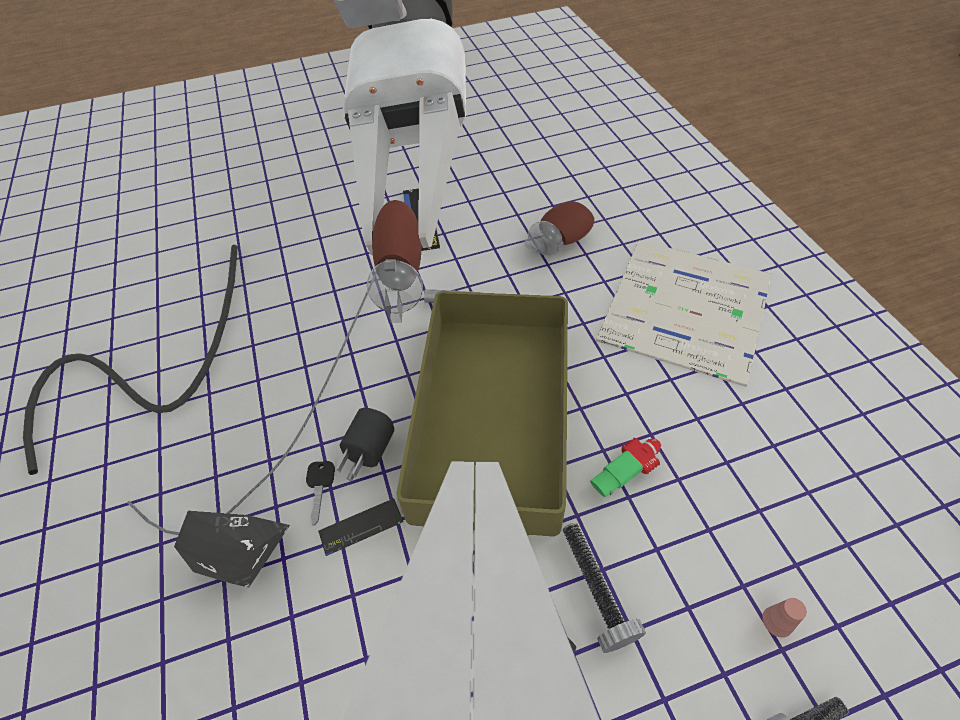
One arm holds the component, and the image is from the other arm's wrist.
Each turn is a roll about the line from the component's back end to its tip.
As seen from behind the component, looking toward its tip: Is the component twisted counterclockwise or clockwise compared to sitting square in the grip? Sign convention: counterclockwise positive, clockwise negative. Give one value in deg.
8
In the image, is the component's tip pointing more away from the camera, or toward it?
toward
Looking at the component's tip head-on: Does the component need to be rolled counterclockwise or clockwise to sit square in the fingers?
counterclockwise
